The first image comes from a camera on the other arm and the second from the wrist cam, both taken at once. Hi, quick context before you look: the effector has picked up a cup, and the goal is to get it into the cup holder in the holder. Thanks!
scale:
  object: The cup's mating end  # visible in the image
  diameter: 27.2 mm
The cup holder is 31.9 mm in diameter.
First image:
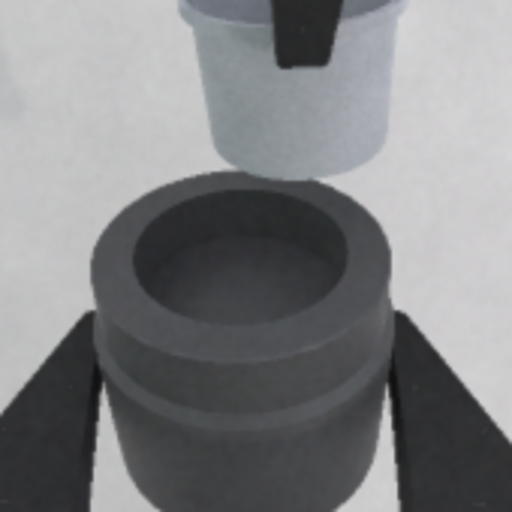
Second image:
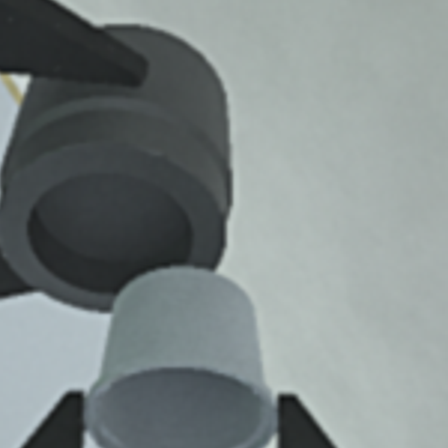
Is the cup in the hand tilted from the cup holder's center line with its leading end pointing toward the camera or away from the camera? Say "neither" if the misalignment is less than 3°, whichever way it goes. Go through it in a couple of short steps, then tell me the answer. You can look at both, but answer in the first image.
Leading end at [299, 131]
10 mm back along its center line: [297, 73]
If it were straight, that would be at [300, 72]
The difference has a component of 0.4 px toward the camera
At about 2.88 px/mm, that's 0.4 / 2.88 = 0.1 mm
Its back end leans asin(0.1 / 10) = 1° that way, so its leading end points away from the camera
So: neither
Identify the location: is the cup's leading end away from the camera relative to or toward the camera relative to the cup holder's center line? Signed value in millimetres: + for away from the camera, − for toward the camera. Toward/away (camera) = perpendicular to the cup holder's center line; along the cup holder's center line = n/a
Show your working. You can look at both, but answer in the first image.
The first image: leading end at [299, 131], cup holder at [240, 249]
The second image: leading end at [183, 319], cup holder at [109, 238]
Let g be the gap along the axis, d the offset away from the first image's camera, and s the offset to the right in the first image
s ≈ 9.2 mm
In the first image it looks 17.9 mm out along the axis: 0.78 g + 0.62 d - 0.03 s = 17.9
In the second image it looks 15.7 mm across the axis (right is positive): 1.0 d + 0.1 s = 15.7
Solving: g = 11.6 mm, d = 14.8 mm
So: 14.8
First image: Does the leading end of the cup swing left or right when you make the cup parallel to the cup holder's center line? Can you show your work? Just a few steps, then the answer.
Leading end at [299, 131]
10 mm back along its center line: [297, 73]
If it were straight, that would be at [300, 72]
The difference has a component of 2.9 px left
At about 6.75 px/mm, that's 2.9 / 6.75 = 0.4 mm
Its back end leans asin(0.4 / 10) = 2° that way, so its leading end points right
So: Left
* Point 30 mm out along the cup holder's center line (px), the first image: [231, 62]
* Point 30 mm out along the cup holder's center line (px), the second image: [94, 364]
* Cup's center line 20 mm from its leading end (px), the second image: [181, 405]
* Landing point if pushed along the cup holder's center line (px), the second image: [184, 276]
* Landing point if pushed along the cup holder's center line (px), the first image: [299, 192]
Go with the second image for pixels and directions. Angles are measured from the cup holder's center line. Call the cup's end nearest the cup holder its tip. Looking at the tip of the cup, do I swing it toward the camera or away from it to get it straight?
Toward
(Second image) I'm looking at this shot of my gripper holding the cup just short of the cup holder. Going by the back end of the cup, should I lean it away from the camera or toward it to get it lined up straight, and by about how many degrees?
Away from the camera, 2°
